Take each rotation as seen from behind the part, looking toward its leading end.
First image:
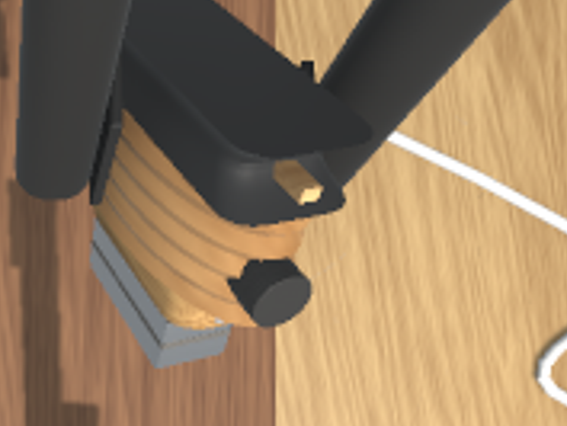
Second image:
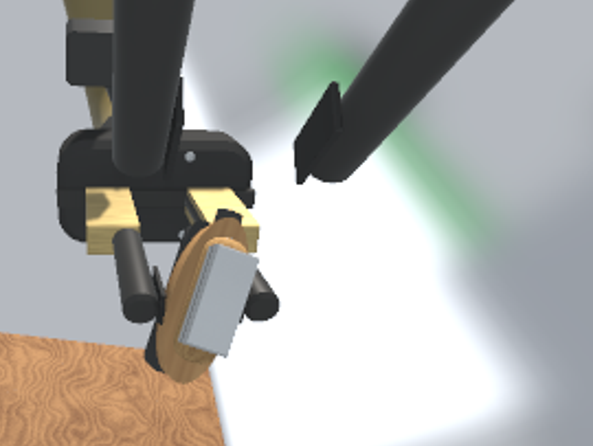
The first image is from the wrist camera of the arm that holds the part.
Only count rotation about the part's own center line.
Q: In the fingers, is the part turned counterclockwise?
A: yes
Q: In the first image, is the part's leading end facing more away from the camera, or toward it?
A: away
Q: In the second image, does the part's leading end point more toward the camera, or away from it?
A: toward
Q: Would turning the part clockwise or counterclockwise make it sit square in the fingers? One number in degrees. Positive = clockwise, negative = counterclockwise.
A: 19
